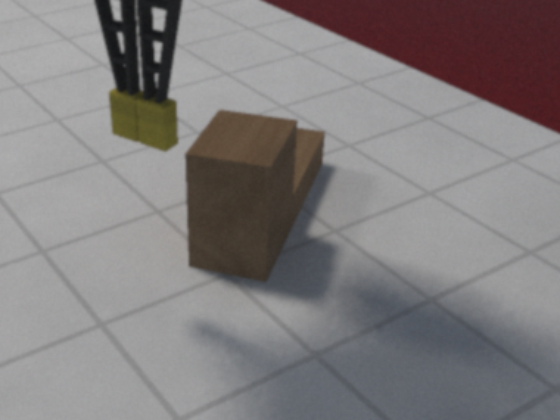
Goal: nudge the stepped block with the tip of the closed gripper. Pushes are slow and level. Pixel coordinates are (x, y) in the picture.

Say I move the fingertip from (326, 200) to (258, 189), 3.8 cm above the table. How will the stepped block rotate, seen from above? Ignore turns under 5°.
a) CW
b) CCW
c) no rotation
a

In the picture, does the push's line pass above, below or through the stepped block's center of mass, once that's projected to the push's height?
Below it

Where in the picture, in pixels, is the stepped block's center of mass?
(254, 186)
